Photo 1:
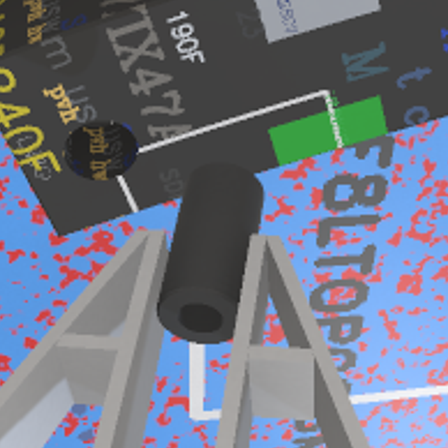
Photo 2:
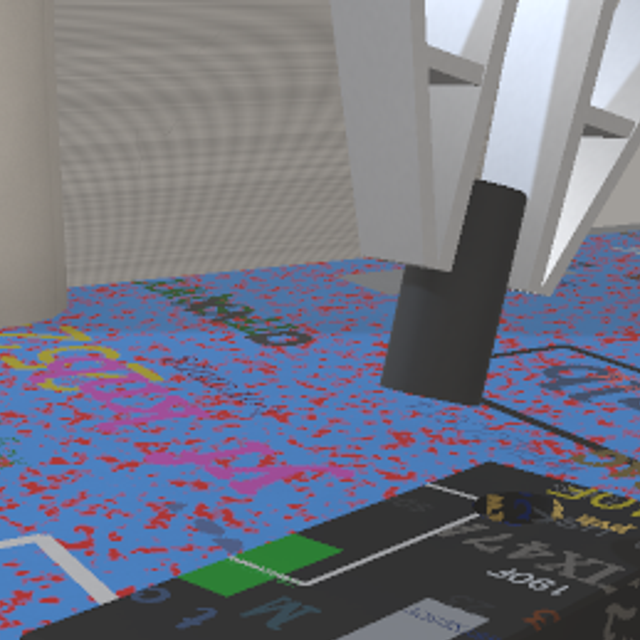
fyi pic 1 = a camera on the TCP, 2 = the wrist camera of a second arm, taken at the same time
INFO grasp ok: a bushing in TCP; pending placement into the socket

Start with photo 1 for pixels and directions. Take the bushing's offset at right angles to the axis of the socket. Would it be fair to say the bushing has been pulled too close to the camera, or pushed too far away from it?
pulled
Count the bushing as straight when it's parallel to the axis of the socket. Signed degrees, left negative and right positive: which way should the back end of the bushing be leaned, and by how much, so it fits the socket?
+16°
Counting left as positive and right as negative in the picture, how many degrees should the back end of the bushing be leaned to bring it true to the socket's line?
-16°
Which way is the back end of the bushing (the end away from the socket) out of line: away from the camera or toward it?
Away from the camera
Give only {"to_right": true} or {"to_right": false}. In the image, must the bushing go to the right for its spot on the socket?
{"to_right": false}
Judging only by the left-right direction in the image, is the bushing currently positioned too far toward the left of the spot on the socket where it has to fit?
No
